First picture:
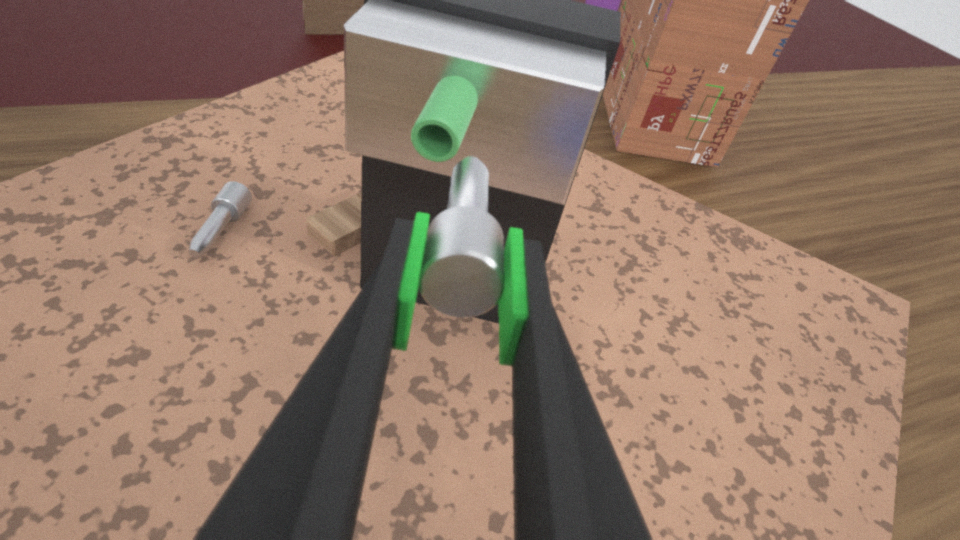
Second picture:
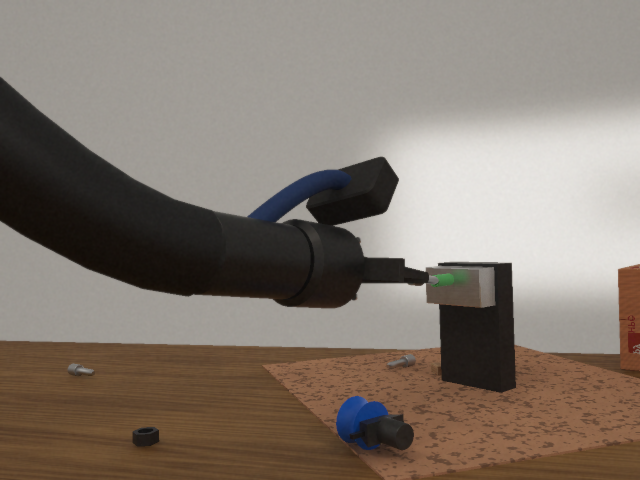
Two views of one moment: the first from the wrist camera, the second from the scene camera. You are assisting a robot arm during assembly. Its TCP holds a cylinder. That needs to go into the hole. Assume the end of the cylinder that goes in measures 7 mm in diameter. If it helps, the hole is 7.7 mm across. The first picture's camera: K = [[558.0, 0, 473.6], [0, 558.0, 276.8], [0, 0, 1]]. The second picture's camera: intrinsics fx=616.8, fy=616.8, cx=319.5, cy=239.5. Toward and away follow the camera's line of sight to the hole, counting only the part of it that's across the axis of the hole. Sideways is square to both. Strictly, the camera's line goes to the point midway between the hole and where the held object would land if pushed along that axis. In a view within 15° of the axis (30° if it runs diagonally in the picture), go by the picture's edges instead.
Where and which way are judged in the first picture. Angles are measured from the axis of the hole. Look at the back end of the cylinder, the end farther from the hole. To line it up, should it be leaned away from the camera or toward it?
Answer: Away

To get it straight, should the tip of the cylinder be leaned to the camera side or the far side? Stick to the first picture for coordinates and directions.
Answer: Lean it 9.8° to the camera side.

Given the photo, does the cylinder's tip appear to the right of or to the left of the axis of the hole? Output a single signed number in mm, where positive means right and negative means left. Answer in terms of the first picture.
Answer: 8.8

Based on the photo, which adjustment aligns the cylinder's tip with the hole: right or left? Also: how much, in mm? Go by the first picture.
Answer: Left, 8.8 mm

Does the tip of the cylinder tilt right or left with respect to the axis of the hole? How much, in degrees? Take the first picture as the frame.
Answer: Left, 6.1 degrees

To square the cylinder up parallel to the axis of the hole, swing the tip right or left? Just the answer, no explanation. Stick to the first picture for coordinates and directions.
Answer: Right

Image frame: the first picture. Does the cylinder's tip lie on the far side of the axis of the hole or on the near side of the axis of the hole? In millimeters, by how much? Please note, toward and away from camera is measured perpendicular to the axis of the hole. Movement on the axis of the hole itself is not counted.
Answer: Near side, 3.5 mm

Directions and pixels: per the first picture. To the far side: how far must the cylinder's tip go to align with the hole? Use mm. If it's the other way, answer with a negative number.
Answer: 3.5

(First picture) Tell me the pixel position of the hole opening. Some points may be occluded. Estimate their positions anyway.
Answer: (434, 141)

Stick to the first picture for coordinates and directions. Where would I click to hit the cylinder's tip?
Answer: (471, 165)

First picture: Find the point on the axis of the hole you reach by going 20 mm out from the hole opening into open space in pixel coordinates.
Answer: (407, 195)

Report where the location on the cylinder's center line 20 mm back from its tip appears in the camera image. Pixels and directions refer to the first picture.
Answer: (466, 217)

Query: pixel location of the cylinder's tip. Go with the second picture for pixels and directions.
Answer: (436, 280)

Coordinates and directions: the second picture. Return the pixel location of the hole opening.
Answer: (434, 281)

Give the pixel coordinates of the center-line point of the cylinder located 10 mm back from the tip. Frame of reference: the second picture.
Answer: (430, 279)

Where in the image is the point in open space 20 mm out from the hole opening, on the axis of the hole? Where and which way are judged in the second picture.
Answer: (418, 283)

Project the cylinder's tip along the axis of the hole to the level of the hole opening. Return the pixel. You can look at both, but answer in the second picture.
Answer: (442, 279)

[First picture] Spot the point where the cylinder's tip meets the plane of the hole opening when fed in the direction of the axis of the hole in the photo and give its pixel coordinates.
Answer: (478, 145)

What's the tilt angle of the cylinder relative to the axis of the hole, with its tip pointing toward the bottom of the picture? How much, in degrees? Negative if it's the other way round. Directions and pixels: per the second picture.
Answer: 7.0

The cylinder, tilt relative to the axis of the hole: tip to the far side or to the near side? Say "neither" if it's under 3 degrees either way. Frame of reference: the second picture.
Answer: Far side

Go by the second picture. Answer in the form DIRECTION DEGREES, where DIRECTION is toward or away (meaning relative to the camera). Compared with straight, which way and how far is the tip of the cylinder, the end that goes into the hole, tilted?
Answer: away 9.2
